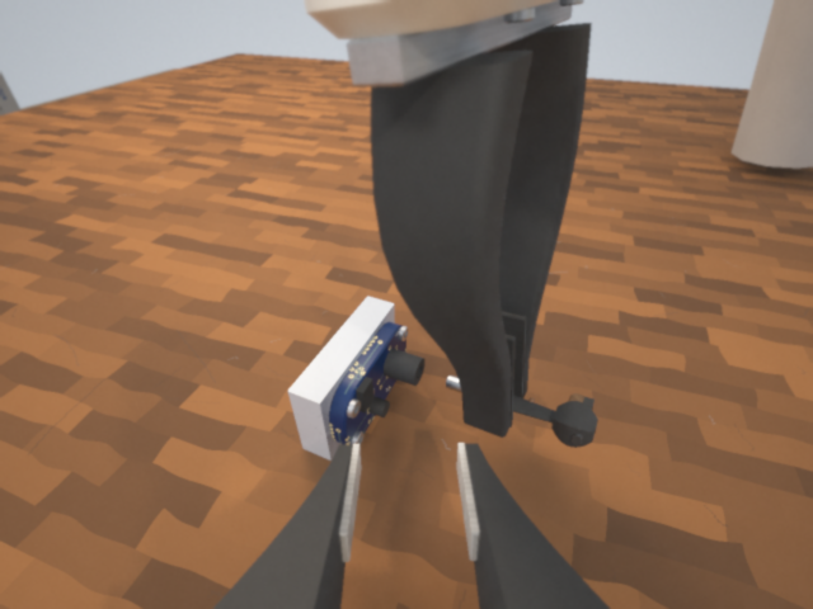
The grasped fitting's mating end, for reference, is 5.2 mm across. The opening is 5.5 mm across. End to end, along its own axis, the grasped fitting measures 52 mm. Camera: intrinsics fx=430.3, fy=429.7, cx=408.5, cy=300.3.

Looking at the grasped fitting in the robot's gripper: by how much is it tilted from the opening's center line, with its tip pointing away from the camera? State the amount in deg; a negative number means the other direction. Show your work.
If it were straight, the grasped fitting would be seen about 80° from end-on
It's seen about 69° from end-on
Its rear end leans 80 - 69 = 11° nearer to the camera, so its tip points further from the camera
Answer: 11
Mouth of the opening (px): (419, 372)
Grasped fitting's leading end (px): (448, 381)
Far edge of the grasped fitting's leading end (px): (451, 382)
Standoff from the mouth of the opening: 11.8 mm
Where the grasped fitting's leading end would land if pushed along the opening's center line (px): (419, 371)
